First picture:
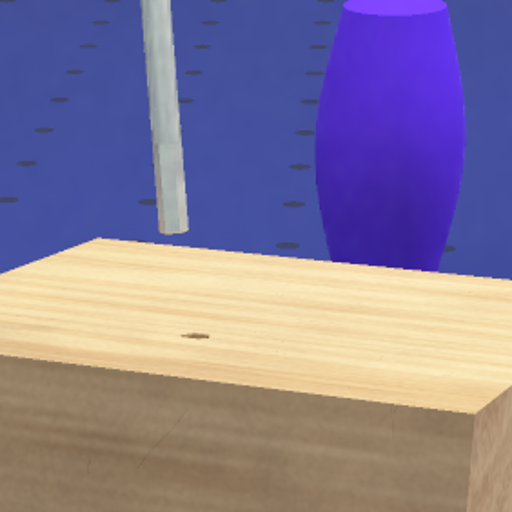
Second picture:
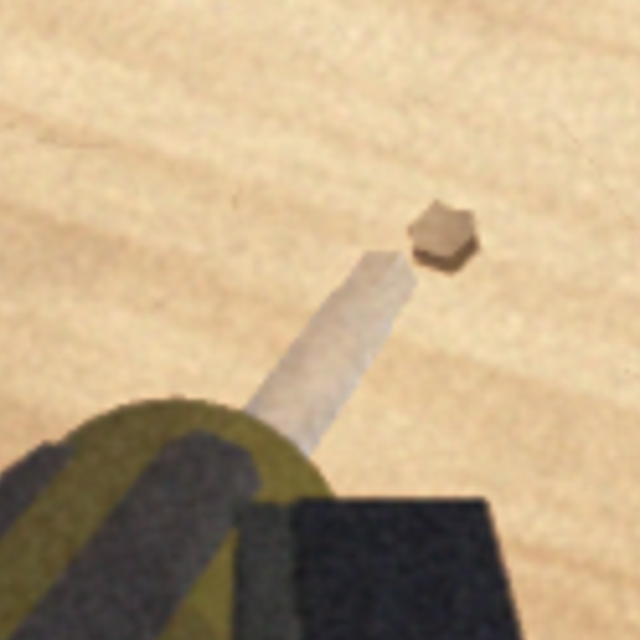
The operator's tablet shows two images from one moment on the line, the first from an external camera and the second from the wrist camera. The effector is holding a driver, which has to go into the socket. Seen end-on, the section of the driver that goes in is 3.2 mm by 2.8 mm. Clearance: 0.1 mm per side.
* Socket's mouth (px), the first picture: [195, 335]
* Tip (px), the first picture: [174, 232]
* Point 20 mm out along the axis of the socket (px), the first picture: [205, 156]
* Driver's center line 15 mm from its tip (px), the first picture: [163, 96]
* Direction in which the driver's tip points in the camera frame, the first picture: [0.10, 0.98, 0.19]
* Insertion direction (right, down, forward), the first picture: [-0.02, 0.97, 0.26]
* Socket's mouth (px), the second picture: [443, 239]
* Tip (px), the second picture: [383, 280]
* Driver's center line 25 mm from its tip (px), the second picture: [310, 384]
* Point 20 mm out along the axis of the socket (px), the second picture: [455, 332]
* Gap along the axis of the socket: 11 mm
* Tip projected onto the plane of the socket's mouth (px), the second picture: [380, 229]
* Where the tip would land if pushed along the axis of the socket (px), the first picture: [168, 333]

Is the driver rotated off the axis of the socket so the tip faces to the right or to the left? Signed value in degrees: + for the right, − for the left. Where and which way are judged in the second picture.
+8

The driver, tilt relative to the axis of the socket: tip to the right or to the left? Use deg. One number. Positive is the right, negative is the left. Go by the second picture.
+8

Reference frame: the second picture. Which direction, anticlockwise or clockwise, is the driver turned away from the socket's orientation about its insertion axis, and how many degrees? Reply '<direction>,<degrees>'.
anticlockwise,16

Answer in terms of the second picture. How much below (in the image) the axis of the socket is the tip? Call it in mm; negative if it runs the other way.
0

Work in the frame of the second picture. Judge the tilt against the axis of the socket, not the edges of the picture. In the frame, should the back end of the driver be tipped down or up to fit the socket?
down

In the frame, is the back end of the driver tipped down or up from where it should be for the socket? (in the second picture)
up
